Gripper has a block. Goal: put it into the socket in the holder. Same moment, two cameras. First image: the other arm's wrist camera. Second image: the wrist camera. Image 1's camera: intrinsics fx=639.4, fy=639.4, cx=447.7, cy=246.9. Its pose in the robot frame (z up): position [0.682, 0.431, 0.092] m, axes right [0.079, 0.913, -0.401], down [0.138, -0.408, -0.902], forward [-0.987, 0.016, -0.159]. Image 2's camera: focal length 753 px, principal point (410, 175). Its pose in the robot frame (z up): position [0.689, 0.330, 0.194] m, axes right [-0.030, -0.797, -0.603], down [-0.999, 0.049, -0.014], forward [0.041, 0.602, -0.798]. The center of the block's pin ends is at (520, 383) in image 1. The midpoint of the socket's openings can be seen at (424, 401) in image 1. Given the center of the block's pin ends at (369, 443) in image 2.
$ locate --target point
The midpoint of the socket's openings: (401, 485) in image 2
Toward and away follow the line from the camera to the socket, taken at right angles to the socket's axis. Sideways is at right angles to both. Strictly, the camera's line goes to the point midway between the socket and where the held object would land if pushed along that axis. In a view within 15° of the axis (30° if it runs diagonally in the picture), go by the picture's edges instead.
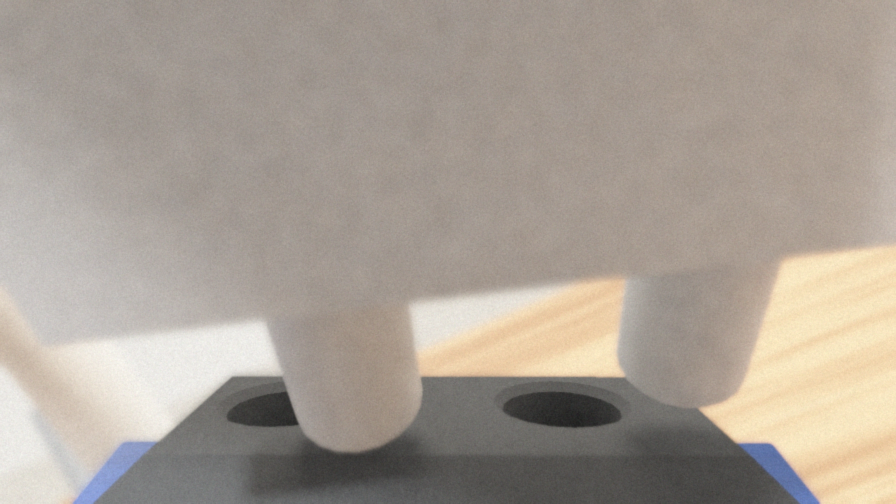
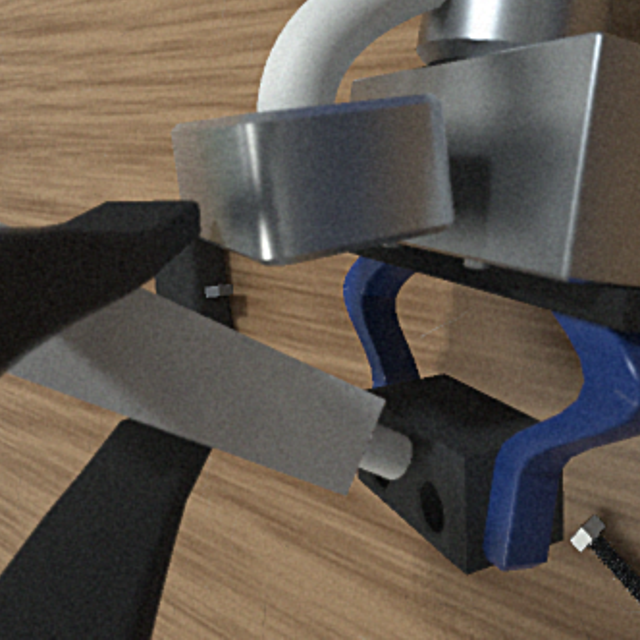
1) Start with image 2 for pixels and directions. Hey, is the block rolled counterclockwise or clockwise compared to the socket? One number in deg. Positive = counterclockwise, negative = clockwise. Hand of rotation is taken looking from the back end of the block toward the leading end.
+4
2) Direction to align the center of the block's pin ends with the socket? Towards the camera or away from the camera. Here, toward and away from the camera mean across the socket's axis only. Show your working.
Image 2: leading end at (369, 443), socket at (401, 485)
Image 1: leading end at (520, 383), socket at (424, 401)
Let g be the gap along the axis, d the offset away from image 2's camera, and s the offset downward in image 2
s ≈ -9.4 mm
In image 2 it looks 4.5 mm out along the axis: 0.91 g + 0.42 d + 0.01 s = 4.5
In image 1 it looks 6.5 mm across the axis (right is positive): 0.91 d - 0.4 s = 6.5
Solving: g = 3.7 mm, d = 3.0 mm
Answer: towards
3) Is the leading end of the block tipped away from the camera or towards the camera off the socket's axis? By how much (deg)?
19 degrees away
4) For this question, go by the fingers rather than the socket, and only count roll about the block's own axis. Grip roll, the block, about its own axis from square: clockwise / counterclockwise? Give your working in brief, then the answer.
Across its leading end, its midline runs from (361, 462) to (377, 424)
Square in the fingers, that would run from (359, 461) to (378, 425)
So it's rolled about 11° counterclockwise
Answer: counterclockwise
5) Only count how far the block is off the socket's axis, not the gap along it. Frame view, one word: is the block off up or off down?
up
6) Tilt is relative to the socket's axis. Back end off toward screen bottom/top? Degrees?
Toward screen top, 26°
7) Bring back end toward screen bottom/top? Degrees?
Toward screen bottom, 26°
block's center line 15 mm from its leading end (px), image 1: (520, 198)
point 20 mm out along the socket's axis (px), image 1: (424, 147)
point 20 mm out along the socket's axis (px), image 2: (308, 511)
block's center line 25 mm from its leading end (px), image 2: (270, 402)
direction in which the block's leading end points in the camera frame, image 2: [0.72, 0.49, 0.50]
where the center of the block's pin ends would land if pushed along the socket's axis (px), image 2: (385, 439)
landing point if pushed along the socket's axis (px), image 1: (520, 437)
